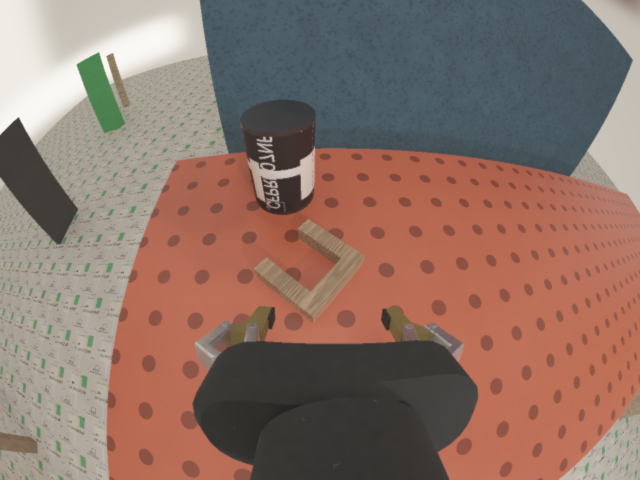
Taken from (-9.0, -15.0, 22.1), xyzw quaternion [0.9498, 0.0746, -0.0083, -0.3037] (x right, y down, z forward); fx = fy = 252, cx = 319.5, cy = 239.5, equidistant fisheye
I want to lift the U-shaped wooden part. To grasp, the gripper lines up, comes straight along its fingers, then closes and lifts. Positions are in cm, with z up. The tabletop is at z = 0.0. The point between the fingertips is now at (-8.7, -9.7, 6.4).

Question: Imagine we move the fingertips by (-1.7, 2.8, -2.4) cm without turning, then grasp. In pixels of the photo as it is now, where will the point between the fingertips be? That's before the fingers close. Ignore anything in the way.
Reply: (310, 287)

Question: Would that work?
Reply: No

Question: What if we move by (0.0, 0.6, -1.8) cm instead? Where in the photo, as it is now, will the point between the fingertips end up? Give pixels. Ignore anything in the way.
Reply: (328, 314)

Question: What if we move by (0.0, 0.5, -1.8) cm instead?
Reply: (328, 316)
